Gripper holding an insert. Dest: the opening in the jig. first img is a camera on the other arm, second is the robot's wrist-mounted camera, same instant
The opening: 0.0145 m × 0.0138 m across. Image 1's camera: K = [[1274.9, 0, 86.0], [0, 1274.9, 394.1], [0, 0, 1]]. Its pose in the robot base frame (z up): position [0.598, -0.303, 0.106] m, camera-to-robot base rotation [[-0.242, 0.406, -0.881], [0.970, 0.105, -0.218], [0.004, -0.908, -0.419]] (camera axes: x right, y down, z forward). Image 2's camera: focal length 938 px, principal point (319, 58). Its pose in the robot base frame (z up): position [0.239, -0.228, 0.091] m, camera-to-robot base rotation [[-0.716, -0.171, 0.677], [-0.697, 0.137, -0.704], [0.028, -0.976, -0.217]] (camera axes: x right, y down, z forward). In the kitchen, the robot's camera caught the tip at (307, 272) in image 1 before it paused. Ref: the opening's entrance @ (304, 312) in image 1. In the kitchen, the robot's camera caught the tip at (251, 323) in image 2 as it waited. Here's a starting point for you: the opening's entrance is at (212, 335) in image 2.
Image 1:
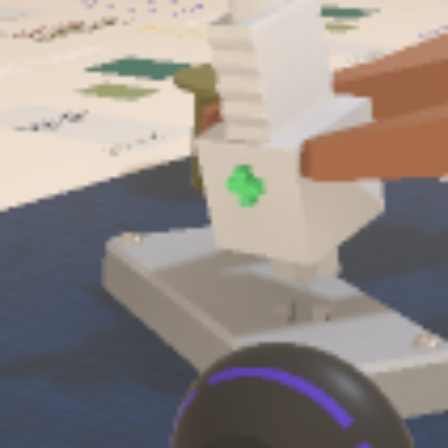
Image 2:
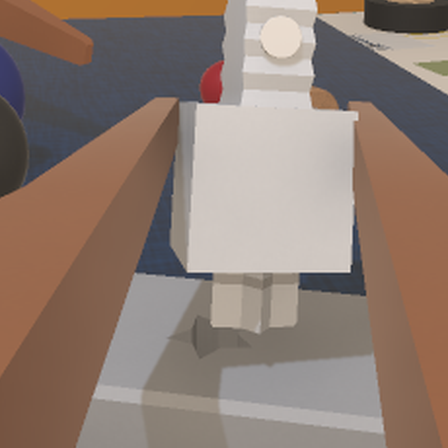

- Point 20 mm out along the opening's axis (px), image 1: (312, 217)
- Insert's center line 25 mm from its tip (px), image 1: (288, 162)
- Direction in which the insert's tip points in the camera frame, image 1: [0.24, 0.83, 0.51]
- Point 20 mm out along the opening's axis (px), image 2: (213, 222)
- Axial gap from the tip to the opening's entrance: 5 mm
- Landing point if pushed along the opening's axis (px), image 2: (250, 354)
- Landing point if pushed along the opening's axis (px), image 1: (305, 297)
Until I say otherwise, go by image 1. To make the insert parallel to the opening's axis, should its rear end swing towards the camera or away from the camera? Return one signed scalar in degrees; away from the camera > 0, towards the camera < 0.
9.0
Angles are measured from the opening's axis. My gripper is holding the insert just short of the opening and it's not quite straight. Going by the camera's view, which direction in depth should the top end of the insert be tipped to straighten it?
Away from the camera
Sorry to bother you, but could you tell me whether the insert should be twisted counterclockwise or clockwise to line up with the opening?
Clockwise
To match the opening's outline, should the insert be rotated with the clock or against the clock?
with
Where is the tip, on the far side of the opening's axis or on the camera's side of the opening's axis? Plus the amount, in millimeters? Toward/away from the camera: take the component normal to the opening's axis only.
9 mm to the far side
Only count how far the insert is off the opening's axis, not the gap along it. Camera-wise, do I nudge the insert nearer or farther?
nearer
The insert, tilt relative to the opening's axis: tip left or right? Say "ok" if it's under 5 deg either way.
Right
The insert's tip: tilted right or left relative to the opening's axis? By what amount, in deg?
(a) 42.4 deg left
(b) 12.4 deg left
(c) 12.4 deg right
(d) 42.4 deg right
c
